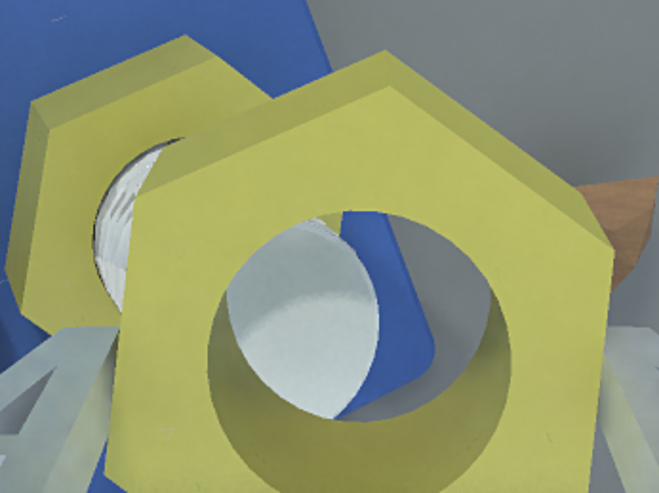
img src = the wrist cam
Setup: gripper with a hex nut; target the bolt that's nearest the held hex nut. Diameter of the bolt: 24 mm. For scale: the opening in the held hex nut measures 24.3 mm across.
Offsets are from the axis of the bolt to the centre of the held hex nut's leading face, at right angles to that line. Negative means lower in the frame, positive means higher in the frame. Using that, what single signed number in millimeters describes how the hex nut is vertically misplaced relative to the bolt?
+9.0 mm

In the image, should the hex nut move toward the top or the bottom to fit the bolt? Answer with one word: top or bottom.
bottom

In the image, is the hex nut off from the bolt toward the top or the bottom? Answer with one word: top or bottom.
top

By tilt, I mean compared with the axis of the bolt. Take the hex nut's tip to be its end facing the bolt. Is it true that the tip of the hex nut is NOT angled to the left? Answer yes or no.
yes

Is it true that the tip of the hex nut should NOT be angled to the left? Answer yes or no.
no

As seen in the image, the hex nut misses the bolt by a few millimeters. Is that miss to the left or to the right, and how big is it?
To the right, 3.8 mm

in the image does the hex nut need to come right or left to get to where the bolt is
left

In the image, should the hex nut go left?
Yes
